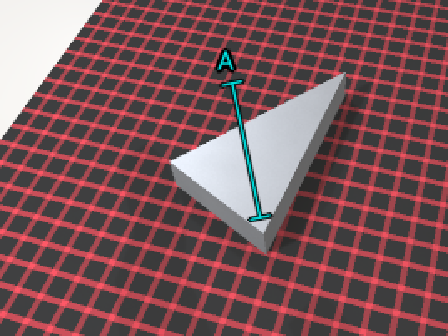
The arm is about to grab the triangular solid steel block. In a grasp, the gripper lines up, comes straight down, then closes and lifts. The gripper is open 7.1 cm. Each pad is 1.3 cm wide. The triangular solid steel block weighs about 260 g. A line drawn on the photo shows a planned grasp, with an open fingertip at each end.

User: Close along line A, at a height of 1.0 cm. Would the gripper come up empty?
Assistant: Yes.
